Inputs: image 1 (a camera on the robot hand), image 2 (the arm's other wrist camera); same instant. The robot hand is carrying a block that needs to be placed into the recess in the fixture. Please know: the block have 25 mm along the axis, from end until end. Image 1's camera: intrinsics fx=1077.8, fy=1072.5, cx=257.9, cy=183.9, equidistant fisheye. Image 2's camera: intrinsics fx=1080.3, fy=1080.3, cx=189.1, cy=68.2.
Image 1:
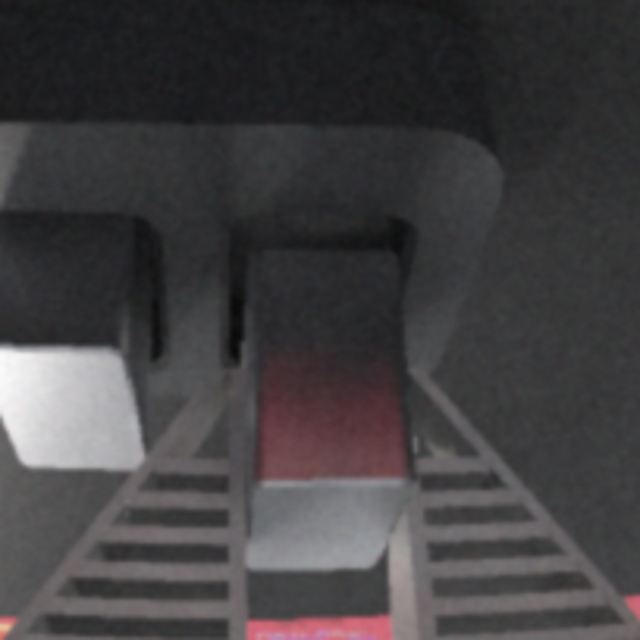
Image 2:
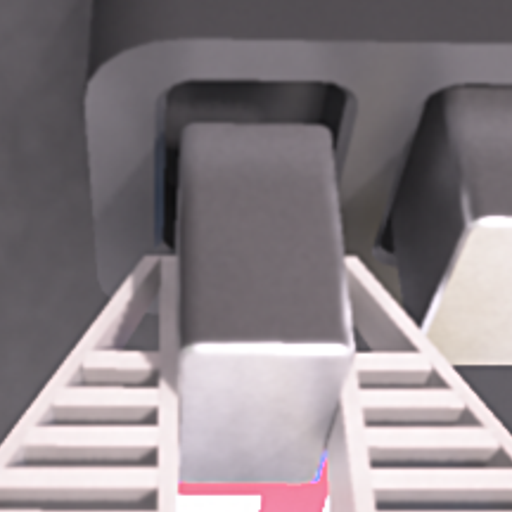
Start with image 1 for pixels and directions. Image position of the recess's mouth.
(310, 306)

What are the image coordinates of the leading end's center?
(313, 319)

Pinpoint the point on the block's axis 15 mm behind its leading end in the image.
(317, 445)

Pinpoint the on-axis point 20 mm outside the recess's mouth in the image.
(316, 471)

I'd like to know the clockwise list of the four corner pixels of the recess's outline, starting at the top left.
(229, 219), (413, 221), (372, 373), (227, 373)

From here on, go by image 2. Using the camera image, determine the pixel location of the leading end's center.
(246, 208)

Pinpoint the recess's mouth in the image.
(247, 183)

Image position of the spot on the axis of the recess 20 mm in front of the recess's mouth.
(254, 353)

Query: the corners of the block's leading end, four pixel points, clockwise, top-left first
(185, 122), (327, 124), (296, 279), (178, 277)

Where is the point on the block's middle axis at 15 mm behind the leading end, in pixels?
(251, 333)

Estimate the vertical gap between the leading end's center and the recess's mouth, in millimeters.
2

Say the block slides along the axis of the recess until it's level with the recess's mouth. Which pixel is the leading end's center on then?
(245, 189)

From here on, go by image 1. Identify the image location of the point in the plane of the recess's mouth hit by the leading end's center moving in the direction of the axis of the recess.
(312, 300)

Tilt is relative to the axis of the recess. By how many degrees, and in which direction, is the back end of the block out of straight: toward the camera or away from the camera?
2°, away from the camera

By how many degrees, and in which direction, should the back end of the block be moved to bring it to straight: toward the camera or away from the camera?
2°, toward the camera

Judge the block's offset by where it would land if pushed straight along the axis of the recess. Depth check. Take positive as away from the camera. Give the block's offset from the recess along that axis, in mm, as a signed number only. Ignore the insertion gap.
-1

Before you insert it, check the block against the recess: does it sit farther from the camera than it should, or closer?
Closer

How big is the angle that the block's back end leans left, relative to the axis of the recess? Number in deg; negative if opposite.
0

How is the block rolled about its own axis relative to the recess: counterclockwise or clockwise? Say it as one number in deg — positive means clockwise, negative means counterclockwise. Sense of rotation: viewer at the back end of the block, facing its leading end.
0
